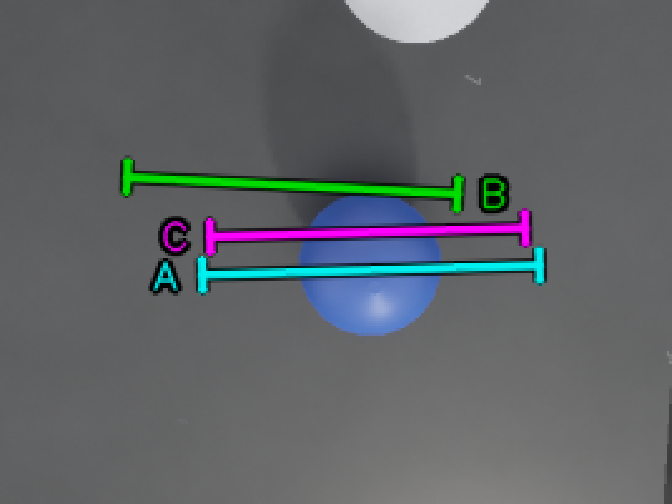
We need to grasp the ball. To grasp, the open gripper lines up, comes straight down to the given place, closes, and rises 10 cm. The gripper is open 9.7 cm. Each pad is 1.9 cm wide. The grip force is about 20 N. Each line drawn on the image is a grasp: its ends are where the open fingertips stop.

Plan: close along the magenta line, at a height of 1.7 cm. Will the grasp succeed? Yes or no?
Yes
